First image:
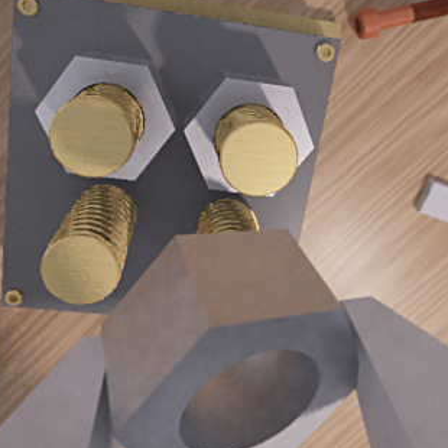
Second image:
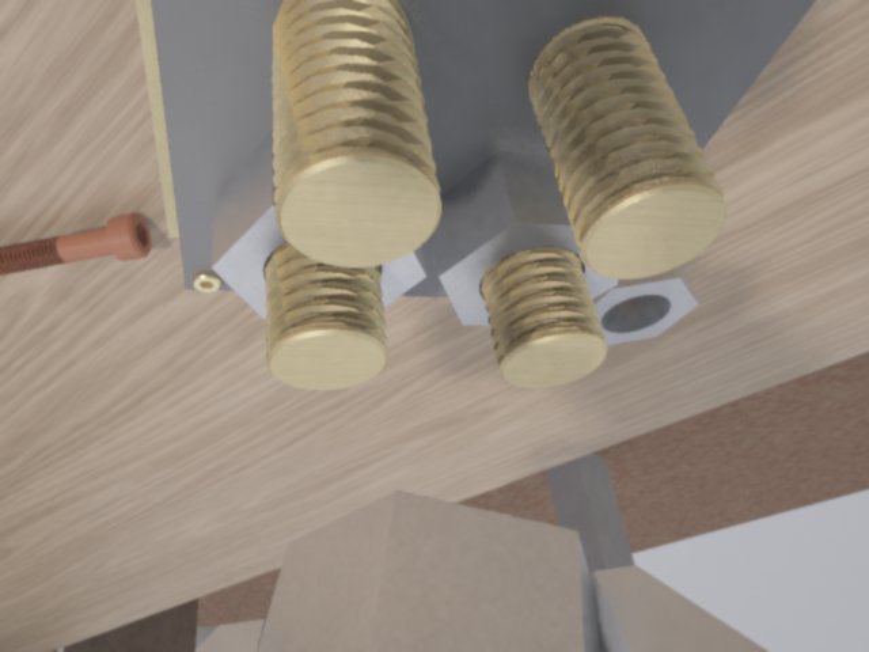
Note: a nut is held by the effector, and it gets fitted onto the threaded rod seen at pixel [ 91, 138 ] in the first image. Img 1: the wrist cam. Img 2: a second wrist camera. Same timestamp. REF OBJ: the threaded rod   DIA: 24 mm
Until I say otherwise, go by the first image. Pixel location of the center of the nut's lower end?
(215, 308)

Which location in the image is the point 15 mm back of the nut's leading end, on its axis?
(241, 375)

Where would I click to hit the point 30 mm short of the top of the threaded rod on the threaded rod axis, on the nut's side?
(60, 176)

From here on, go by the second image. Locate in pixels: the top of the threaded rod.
(553, 364)

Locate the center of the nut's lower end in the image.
(447, 574)

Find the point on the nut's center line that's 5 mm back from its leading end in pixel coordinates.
(443, 611)

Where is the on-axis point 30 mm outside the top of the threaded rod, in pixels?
(590, 505)

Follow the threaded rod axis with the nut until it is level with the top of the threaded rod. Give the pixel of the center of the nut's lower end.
(411, 311)

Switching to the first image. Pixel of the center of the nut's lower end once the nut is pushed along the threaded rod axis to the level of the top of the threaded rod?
(207, 215)

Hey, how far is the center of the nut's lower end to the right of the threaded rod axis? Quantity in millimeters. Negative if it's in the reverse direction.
36.9

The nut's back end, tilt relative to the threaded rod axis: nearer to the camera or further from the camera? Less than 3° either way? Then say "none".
Further

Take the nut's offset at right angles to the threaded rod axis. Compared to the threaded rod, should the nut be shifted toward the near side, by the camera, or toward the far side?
Toward the near side, 14.8 mm.

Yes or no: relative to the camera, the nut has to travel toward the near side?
Yes

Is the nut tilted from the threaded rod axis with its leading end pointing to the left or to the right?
Left

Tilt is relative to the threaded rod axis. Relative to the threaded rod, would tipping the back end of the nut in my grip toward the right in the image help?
No

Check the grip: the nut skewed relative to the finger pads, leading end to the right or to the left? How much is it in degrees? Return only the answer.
13.4° left
